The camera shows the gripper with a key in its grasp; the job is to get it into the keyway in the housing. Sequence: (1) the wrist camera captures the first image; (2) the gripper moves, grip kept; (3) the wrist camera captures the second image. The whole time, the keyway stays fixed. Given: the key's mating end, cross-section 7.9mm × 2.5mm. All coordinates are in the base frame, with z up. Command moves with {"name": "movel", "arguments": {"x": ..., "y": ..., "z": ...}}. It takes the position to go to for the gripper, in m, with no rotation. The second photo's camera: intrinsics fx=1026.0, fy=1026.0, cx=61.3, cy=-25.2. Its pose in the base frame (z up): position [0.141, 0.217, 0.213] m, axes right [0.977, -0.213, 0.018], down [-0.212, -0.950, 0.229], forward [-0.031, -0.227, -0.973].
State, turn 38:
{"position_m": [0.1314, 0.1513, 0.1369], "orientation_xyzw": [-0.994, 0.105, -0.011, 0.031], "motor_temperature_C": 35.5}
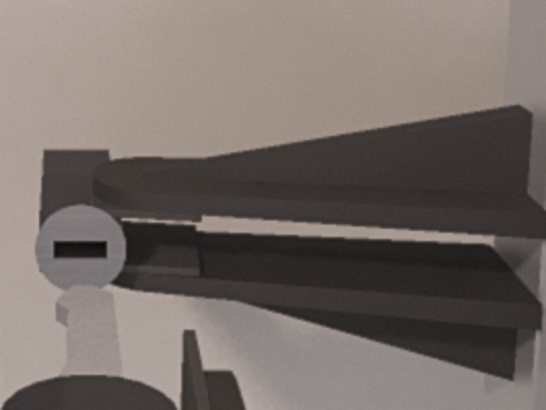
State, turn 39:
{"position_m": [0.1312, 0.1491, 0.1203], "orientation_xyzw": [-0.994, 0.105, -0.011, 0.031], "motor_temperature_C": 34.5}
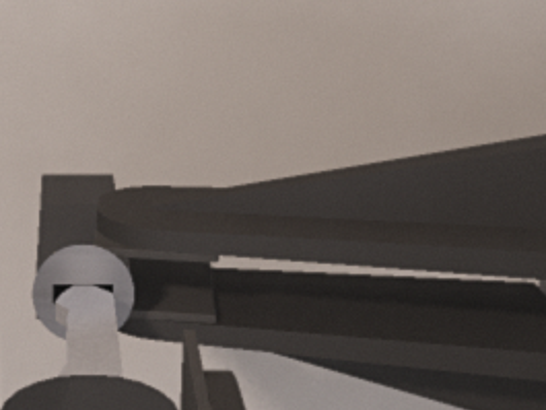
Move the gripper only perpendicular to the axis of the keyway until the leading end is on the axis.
{"name": "movel", "arguments": {"x": 0.1312, "y": 0.1490, "z": 0.1203}}
